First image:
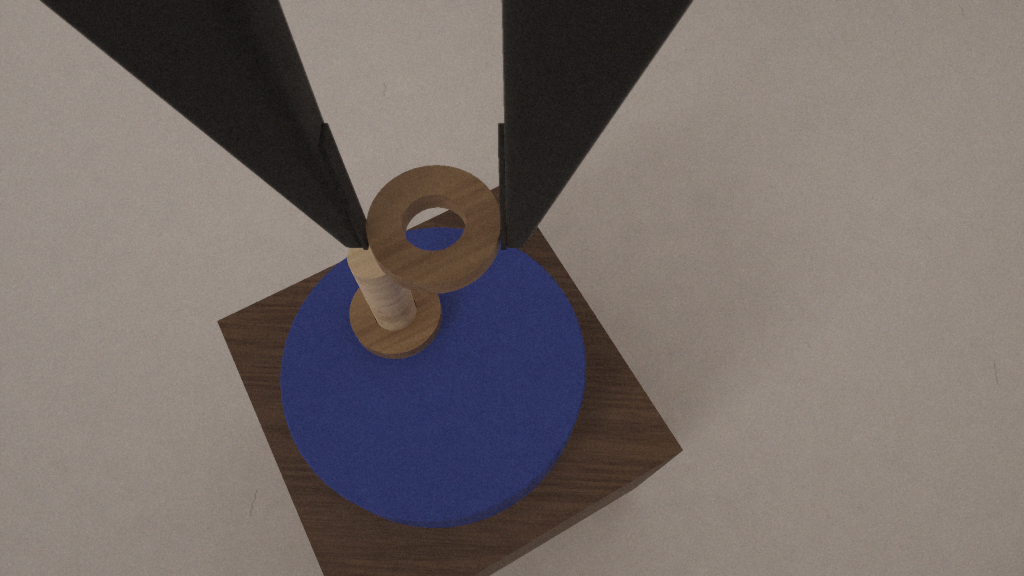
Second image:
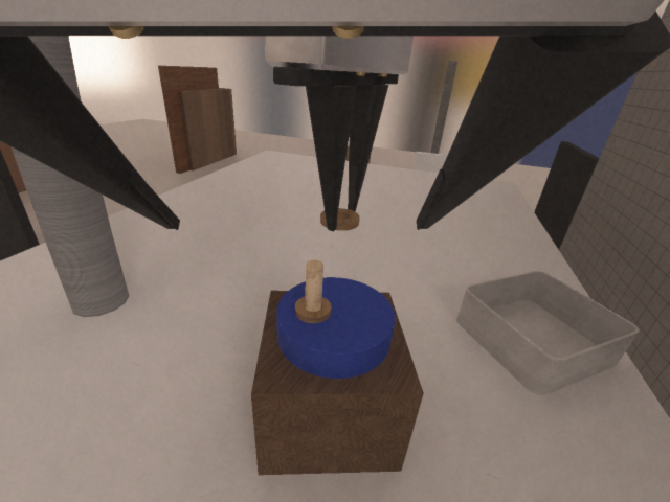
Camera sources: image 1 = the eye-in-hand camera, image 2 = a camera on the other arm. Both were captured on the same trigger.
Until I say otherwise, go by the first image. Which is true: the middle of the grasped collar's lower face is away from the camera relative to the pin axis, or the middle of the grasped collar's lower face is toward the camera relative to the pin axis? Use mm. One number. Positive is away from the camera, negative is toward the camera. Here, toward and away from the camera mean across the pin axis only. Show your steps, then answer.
The first image: lower end at (436, 234), pin at (371, 256)
The second image: lower end at (339, 222), pin at (314, 264)
Let g be the gap along the axis, d the offset away from the first image's camera, and s the offset to the right in the first image
s ≈ 14.4 mm
In the first image it looks -0.8 mm out along the axis: 0.47 g + 0.88 d - 0.08 s = -0.8
In the second image it looks 28.1 mm out along the axis: 0.85 g + 0.07 d + 0.51 s = 28.1
Solving: g = 25.5 mm, d = -13.2 mm
Answer: -13.2

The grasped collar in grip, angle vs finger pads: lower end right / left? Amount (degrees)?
0 degrees
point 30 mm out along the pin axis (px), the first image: (343, 188)
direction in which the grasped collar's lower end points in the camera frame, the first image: [0.00, 0.39, 0.92]
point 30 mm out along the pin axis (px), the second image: (316, 222)
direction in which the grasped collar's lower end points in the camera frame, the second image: [-0.06, 0.87, 0.48]
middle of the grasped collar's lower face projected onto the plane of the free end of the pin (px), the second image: (337, 255)
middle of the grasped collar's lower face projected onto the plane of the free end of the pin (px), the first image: (447, 286)

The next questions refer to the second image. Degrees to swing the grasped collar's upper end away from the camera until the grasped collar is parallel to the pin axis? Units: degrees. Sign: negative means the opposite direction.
0
